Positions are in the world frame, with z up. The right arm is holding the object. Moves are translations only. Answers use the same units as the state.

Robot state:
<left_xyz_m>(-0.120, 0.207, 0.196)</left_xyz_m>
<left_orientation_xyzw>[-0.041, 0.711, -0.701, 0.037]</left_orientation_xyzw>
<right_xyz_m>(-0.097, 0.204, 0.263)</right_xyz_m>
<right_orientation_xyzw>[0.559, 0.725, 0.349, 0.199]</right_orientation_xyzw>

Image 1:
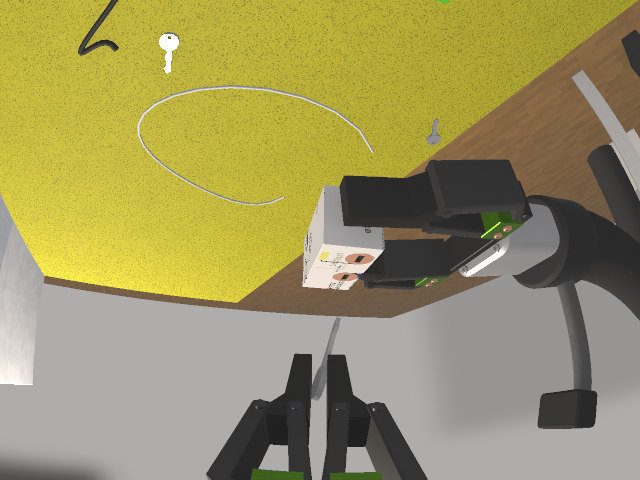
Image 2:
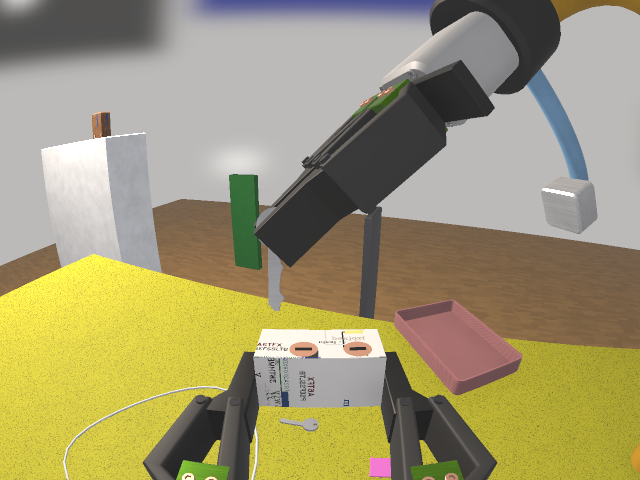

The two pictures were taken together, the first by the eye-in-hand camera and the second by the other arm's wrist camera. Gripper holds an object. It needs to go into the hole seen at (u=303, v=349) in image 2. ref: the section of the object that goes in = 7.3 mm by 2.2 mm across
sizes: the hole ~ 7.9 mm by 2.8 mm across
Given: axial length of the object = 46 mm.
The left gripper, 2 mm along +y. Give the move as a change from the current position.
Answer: (0.000, 0.002, 0.000)
